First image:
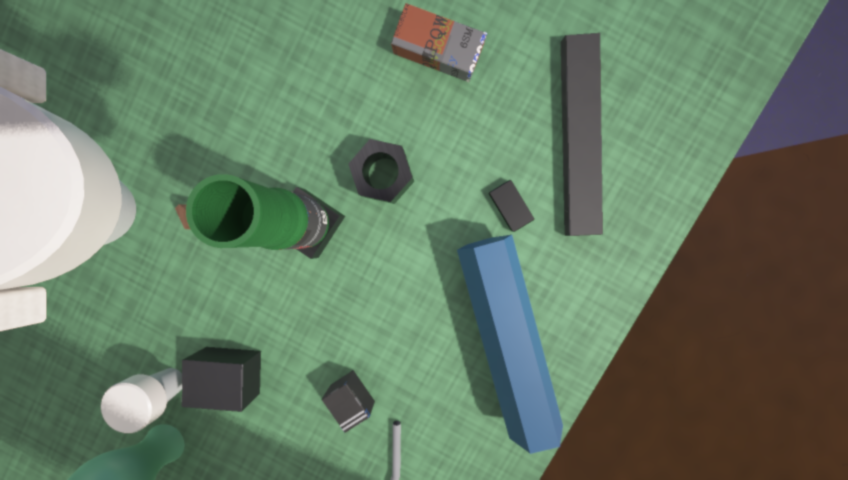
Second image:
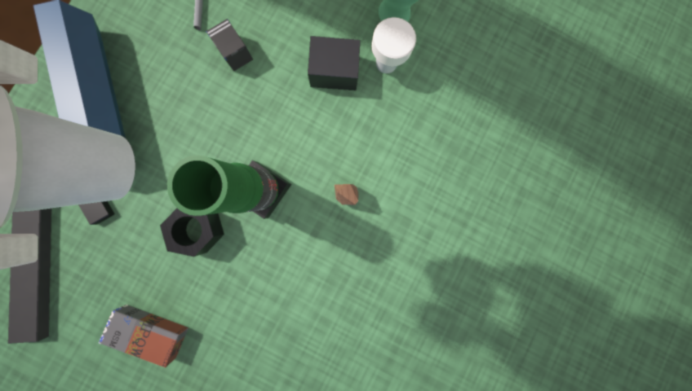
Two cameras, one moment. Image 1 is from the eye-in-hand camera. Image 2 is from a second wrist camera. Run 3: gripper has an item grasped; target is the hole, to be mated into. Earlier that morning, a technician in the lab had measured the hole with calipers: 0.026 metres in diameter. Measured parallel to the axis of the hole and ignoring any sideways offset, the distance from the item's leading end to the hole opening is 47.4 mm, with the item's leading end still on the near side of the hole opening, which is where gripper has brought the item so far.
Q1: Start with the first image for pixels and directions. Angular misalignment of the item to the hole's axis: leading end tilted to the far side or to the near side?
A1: far side
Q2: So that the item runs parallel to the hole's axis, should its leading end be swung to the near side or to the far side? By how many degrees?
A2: near side, 21.3°
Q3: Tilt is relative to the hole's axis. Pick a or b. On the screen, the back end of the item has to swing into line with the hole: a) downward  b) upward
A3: a
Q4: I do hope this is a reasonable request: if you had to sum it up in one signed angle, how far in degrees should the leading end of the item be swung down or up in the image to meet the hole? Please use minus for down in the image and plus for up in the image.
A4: +3.1°
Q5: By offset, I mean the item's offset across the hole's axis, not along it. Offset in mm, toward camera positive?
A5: -3.2 mm
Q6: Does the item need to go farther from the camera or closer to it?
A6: Closer to the camera, by 3.2 mm.
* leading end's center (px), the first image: (85, 207)
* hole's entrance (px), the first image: (222, 211)
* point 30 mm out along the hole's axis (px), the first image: (159, 202)
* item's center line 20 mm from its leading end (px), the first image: (14, 196)
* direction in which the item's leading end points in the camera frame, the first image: [-0.37, 0.01, 0.93]
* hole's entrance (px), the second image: (197, 185)
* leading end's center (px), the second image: (115, 167)
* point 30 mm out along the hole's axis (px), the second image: (149, 182)
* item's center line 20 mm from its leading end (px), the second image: (10, 159)
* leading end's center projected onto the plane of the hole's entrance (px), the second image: (204, 178)
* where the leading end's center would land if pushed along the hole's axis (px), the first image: (214, 220)
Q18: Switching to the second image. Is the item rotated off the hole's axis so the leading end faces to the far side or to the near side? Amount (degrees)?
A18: near side, 21.4°
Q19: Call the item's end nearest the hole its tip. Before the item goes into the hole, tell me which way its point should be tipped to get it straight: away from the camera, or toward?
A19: Away
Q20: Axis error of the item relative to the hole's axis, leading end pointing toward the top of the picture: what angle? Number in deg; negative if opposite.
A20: 2.5
